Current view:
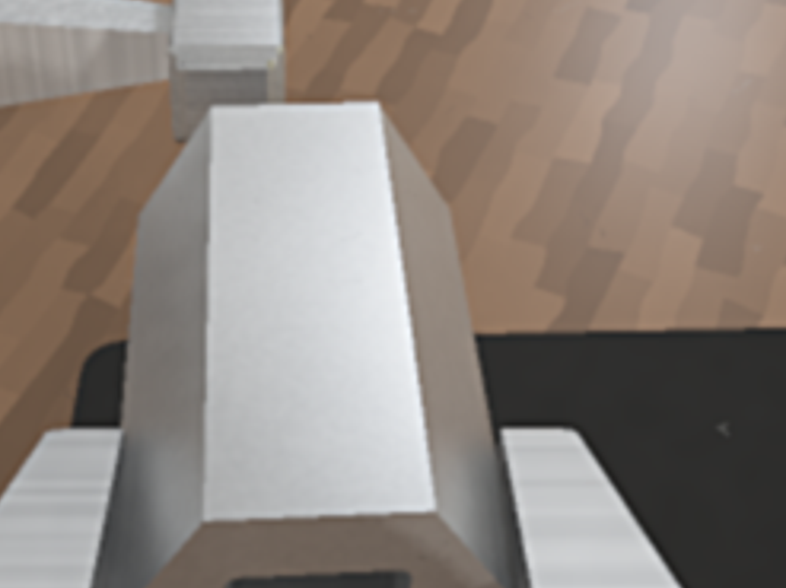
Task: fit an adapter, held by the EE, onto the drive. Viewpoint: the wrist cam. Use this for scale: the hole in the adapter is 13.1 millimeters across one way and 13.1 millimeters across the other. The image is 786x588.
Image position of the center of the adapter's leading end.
(295, 210)
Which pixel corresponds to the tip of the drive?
(227, 103)
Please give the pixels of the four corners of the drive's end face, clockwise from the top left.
(177, 62), (274, 61), (275, 142), (181, 144)
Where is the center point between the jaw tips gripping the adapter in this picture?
(313, 451)
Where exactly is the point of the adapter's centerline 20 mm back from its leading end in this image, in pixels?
(303, 361)
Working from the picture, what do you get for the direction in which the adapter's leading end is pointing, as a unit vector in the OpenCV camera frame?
[-0.08, -0.64, 0.77]
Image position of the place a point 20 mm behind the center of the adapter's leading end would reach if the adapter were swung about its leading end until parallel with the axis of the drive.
(301, 346)
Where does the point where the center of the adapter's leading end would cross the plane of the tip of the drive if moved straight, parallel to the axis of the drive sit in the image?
(290, 109)
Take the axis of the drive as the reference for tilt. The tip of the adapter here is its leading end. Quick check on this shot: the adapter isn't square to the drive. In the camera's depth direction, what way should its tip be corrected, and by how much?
Away from the camera, 5°
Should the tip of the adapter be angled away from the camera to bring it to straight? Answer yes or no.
yes
